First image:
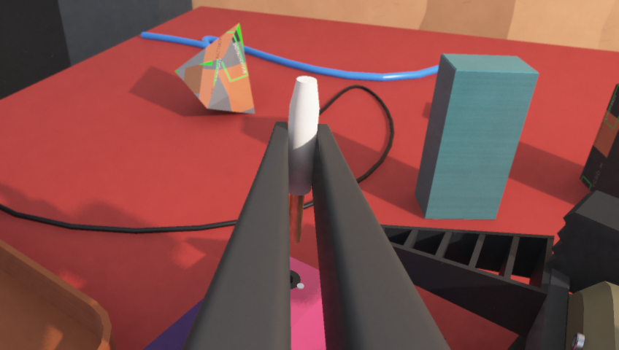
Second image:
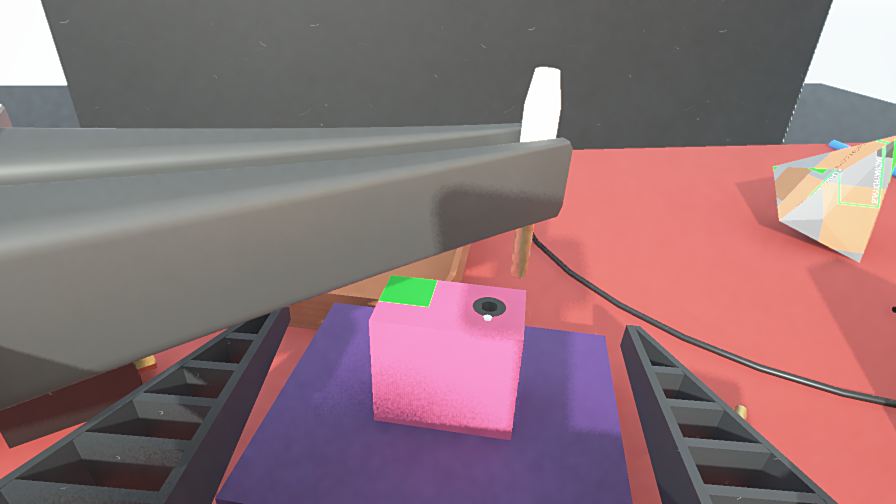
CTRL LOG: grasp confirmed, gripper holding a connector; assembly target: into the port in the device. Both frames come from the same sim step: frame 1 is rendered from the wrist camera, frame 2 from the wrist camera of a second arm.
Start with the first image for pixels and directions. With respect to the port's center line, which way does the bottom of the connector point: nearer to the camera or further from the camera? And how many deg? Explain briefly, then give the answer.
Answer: Bottom at (293, 241)
30 mm back along its center line: (300, 148)
If it were straight, that would be at (296, 148)
The difference has a component of 0.3 px further from the camera
At about 1.82 px/mm, that's 0.3 / 1.82 = 0.2 mm
Its rear end leans asin(0.2 / 30) = 0° that way
Answer: 0°
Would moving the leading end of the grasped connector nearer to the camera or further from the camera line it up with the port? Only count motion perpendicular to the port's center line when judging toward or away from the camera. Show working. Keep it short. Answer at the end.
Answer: The first image: bottom at (293, 241), port at (285, 279)
The second image: bottom at (518, 275), port at (489, 306)
Let g be the gap along the axis, d the offset away from the first image's camera, and s the offset to the right in the first image
s ≈ 1.7 mm
In the first image it looks 10.8 mm out along the axis: 0.73 g + 0.68 d - 0.01 s = 10.8
In the second image it looks 6.3 mm across the axis (right is positive): 0.86 d + 0.52 s = 6.3
Solving: g = 9.0 mm, d = 6.3 mm
Answer: Nearer
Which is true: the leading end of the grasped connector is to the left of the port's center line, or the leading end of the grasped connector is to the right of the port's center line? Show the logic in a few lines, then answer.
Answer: Bottom at (293, 241), port at (285, 279)
Gap along the axis ≈ 8.9 mm
Pushed straight in, it lands at (292, 264)
Its miss has a component of 6.0 px to the right
Scale that way ≈ 3.44 px/mm
Offset = 6.0 / 3.44 = 1.7 mm
Answer: Right
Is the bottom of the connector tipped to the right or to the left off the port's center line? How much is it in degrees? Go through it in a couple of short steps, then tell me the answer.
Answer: Bottom at (293, 241)
30 mm back along its center line: (300, 148)
If it were straight, that would be at (296, 148)
The difference has a component of 3.9 px to the right
At about 3.91 px/mm, that's 3.9 / 3.91 = 1.0 mm
Its rear end leans asin(1.0 / 30) = 2° that way, so its bottom points to the left
Answer: 2° left
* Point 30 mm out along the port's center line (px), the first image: (288, 191)
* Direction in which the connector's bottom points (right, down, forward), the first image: [-0.08, 0.86, 0.51]
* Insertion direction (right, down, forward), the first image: [-0.05, 0.86, 0.52]
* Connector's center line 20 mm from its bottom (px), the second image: (528, 201)
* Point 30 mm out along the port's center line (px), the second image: (498, 196)
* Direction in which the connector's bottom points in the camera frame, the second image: [-0.05, 0.85, 0.52]
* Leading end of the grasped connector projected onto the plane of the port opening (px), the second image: (514, 305)
